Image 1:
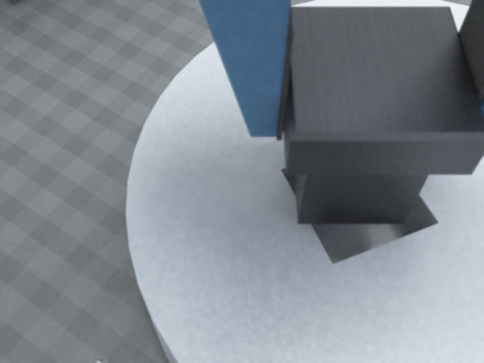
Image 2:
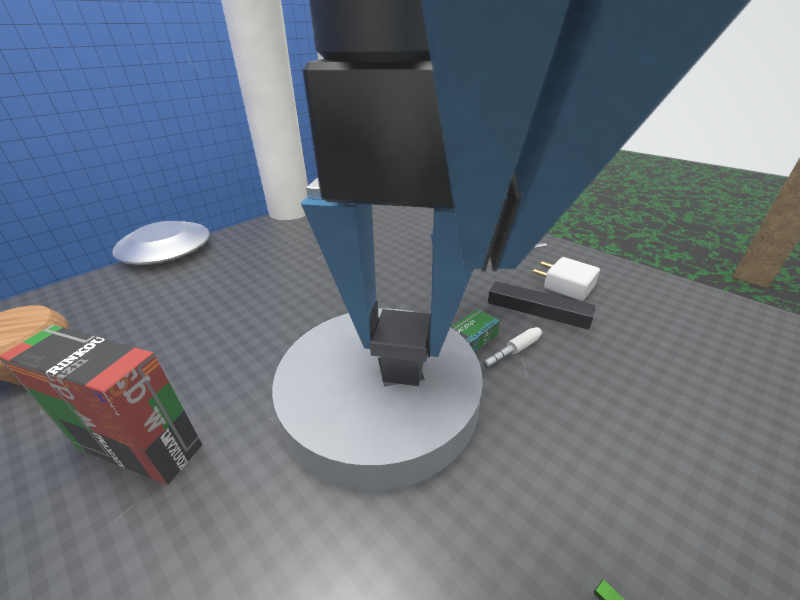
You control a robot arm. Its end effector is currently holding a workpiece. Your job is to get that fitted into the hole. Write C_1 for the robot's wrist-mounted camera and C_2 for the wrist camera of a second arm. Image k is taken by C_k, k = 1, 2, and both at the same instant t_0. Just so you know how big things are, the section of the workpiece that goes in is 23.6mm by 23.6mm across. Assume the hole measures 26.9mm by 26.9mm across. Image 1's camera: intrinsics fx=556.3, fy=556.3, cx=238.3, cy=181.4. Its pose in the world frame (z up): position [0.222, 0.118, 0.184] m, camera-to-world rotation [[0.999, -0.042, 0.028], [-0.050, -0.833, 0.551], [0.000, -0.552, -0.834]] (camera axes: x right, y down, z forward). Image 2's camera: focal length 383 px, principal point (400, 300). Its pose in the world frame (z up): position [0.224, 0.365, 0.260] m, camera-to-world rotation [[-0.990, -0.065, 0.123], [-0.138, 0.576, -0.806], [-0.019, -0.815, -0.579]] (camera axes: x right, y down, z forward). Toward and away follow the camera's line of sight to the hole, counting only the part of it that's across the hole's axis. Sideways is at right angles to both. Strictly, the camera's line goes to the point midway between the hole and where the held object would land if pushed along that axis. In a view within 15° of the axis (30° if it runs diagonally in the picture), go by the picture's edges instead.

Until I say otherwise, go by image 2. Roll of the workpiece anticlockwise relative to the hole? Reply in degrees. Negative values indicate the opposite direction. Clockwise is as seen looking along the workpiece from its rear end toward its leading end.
-22

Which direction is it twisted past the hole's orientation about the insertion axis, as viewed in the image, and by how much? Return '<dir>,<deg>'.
clockwise,22

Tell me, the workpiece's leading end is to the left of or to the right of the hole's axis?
right

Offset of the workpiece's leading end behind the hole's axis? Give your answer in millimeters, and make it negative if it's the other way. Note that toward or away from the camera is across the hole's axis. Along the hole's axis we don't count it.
-3.7

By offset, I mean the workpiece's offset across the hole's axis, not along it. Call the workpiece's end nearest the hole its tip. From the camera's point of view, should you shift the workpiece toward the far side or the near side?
The far side

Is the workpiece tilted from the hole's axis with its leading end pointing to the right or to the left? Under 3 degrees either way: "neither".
neither
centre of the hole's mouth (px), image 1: (357, 195)
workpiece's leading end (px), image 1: (345, 179)
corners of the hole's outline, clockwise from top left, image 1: (280, 169), (378, 136), (438, 223), (332, 264)
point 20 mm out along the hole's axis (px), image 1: (374, 142)
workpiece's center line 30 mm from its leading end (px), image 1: (370, 91)
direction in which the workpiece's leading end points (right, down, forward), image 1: [0.00, 0.55, 0.83]
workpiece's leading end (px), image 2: (403, 370)
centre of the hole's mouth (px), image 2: (400, 368)
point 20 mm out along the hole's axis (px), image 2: (400, 346)
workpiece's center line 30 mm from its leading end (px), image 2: (403, 335)
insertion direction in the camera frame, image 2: [0.02, 0.82, 0.58]
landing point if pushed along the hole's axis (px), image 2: (403, 372)
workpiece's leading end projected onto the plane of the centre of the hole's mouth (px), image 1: (344, 183)

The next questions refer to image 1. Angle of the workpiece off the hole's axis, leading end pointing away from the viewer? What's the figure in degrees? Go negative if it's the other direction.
0
